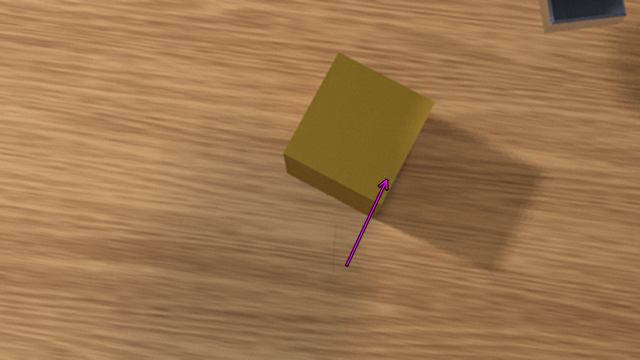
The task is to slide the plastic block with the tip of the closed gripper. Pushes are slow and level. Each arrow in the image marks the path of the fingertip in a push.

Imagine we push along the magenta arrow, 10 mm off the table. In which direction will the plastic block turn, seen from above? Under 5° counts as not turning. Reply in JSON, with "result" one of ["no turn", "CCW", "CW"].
{"result": "CCW"}
